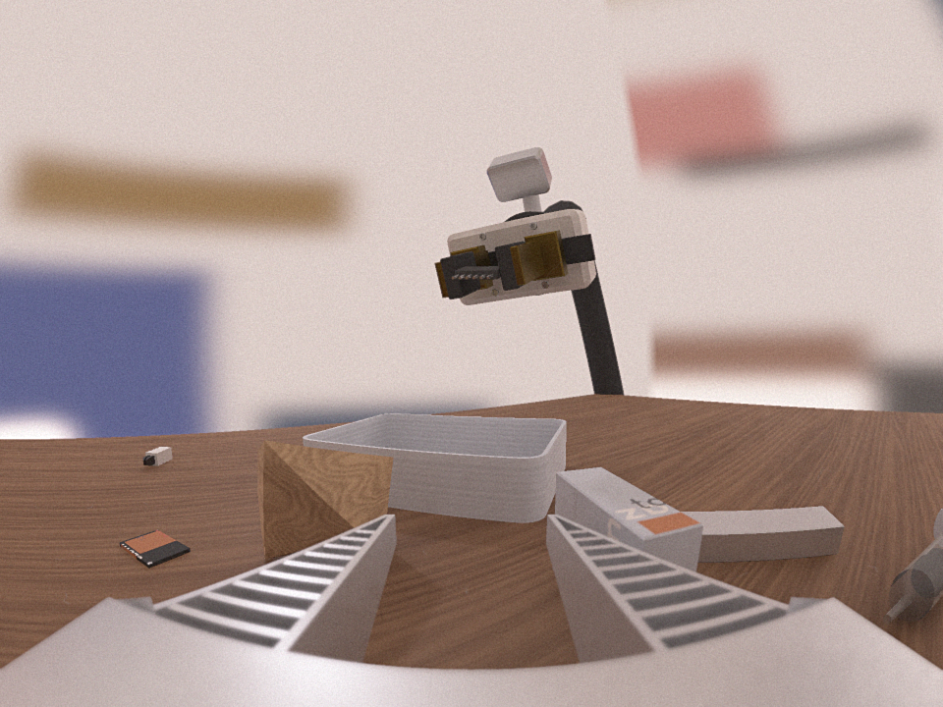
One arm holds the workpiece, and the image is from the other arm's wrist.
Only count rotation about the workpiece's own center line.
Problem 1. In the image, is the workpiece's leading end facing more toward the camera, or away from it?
toward
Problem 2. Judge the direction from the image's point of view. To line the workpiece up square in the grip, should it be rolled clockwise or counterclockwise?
counterclockwise
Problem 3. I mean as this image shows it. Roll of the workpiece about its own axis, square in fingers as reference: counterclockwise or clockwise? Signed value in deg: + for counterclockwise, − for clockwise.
-10
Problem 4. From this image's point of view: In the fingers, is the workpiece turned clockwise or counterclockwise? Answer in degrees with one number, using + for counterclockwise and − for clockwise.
-10
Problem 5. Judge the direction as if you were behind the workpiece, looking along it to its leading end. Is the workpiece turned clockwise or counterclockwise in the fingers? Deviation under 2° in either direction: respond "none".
counterclockwise
